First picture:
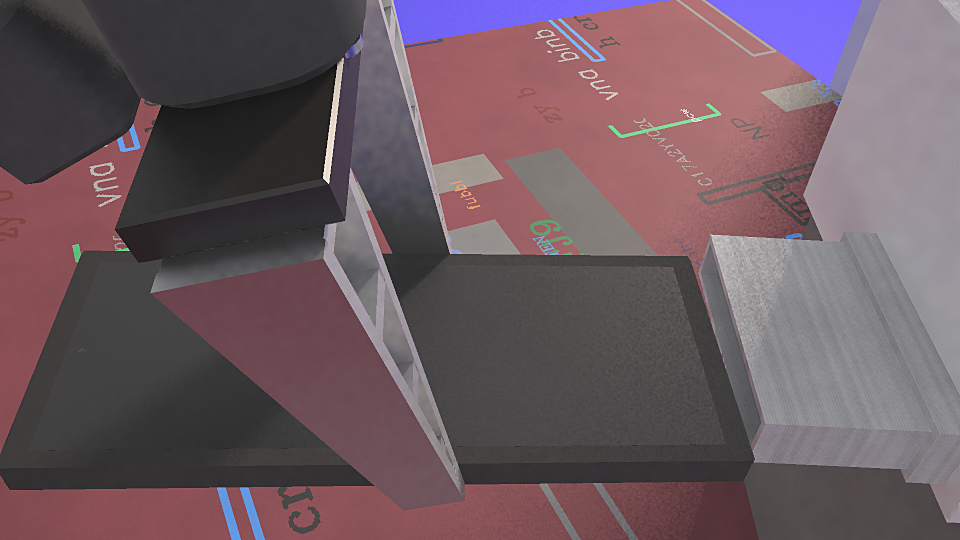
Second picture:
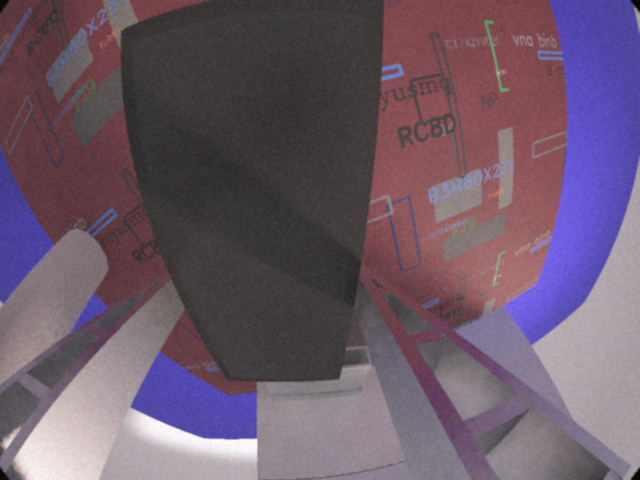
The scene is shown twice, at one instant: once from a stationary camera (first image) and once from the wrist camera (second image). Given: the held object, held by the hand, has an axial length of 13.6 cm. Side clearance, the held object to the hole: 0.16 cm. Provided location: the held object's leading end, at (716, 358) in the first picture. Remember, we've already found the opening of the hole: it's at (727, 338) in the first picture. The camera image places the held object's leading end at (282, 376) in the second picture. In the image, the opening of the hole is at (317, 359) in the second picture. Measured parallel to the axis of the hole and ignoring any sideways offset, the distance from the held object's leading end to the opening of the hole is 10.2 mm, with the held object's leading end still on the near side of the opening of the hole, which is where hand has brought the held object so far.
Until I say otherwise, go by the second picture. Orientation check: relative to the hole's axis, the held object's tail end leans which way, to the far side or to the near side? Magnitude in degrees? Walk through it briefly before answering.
If it were straight, the held object would be seen about 25° from end-on
It's seen about 25° from end-on
Its tail end leans 25 - 25 = 0°
=> 0°
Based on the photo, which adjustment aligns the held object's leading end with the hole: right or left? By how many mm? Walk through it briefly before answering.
Tip at (282, 376), hole at (317, 359)
Gap along the axis ≈ 10.2 mm
Pushed straight in, it lands at (283, 384)
Its miss has a component of 33.2 px left
Scale that way ≈ 1.87 px/mm
Offset = 33.2 / 1.87 = 17.8 mm
=> 17.8 mm right
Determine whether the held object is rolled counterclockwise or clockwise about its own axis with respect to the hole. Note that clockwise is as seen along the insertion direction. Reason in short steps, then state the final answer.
Across its tip, its midline runs from (230, 374) to (336, 373)
Matched to the hole, that would run from (229, 376) to (336, 372)
So it's rolled about 2° clockwise
=> clockwise
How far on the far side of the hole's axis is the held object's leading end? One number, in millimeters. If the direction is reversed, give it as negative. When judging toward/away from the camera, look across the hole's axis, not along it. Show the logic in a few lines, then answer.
The second picture: tip at (282, 376), hole at (317, 359)
The first picture: tip at (716, 358), hole at (727, 338)
Let g be the gap along the axis, d the offset away from the second picture's camera, and s the offset to the right in the second picture
s ≈ -17.8 mm
In the second picture it looks -11.6 mm out along the axis: 0.49 g + 0.87 d + 0.11 s = -11.6
In the first picture it looks 2.1 mm out along the axis: 0.95 g + 0.25 d + 0.19 s = 2.1
Solving: g = 10.2 mm, d = -16.8 mm
=> -16.8
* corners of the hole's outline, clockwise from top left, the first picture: (710, 243), (761, 422), (748, 451), (700, 272)
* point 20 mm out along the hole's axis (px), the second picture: (321, 340)
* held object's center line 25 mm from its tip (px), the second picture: (276, 351)
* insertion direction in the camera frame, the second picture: [-0.09, 0.83, 0.54]
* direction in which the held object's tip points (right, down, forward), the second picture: [-0.02, 0.83, 0.55]
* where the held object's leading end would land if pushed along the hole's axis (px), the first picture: (763, 360)
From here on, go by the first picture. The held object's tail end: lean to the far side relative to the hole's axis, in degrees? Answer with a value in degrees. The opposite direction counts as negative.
-2
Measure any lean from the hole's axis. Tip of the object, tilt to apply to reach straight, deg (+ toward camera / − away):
2°
